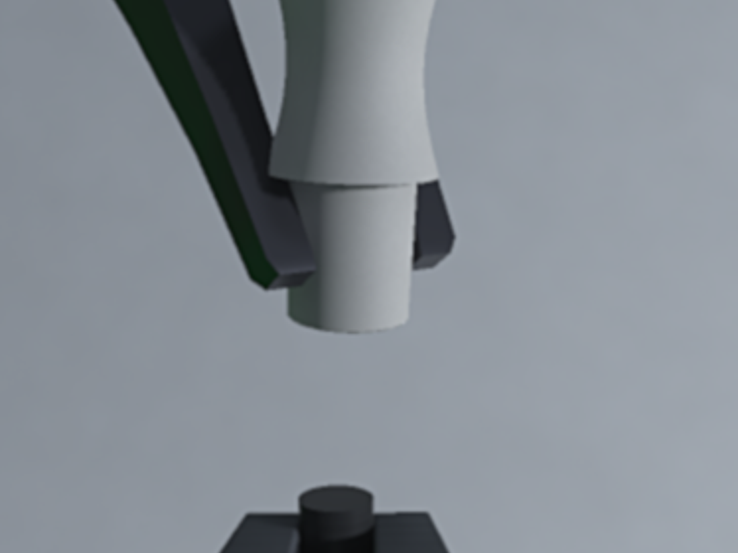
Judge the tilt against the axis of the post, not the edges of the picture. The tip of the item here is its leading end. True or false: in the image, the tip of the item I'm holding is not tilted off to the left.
False

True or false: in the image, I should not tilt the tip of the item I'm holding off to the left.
True

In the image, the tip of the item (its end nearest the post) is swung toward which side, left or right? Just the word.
left

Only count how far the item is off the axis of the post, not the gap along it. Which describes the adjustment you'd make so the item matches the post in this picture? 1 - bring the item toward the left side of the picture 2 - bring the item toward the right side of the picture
1

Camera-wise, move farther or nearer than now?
Farther

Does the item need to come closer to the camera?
No.

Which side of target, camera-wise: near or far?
Near.

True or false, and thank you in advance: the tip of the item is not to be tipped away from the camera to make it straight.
True

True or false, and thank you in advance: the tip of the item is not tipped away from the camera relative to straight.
False

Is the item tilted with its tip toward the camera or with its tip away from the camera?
It's tilted 7° with its tip away from the camera.
